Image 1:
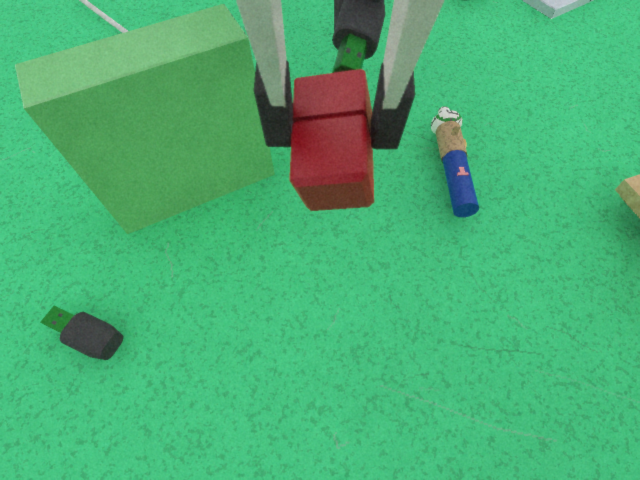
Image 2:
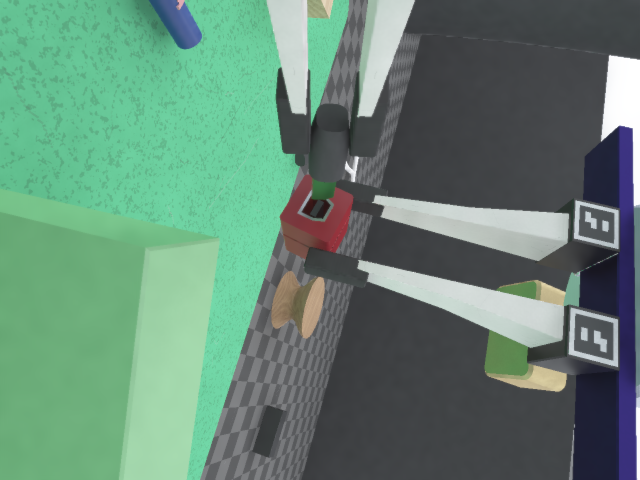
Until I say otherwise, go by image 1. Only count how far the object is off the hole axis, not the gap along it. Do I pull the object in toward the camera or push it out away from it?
Push it out away from the camera, 1 mm.

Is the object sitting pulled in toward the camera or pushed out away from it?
Pulled in toward the camera, 1 mm.

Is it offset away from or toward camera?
Toward

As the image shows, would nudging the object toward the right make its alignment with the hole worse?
Yes

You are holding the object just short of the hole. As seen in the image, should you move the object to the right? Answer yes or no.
No

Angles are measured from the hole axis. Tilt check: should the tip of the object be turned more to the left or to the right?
right
